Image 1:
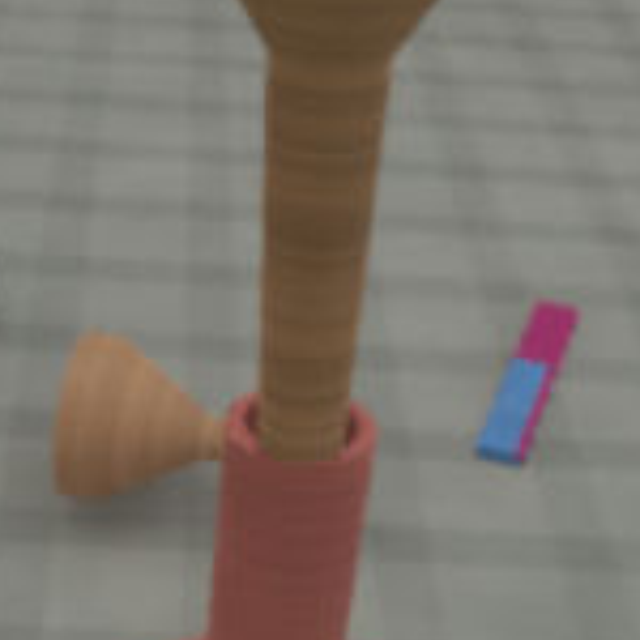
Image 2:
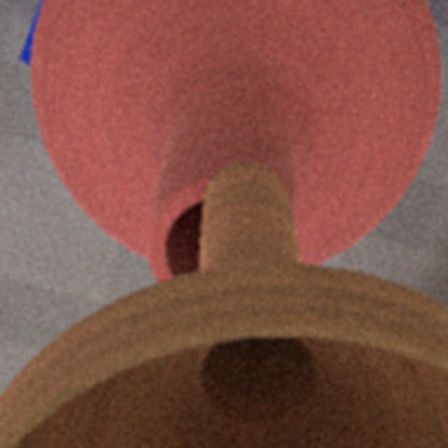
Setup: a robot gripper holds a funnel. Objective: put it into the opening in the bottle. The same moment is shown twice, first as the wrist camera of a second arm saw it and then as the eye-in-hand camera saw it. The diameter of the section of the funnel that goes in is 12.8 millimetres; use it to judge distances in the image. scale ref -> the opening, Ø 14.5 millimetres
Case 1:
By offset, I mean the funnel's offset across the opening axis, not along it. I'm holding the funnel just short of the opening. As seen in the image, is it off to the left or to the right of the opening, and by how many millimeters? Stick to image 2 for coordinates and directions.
To the right, 2.5 mm

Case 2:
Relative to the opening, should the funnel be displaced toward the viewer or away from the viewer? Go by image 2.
Away from the viewer

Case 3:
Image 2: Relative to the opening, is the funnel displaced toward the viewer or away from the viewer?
Toward the viewer

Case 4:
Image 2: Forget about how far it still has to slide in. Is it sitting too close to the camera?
Yes

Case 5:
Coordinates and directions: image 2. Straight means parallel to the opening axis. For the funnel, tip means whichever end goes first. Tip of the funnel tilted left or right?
Left
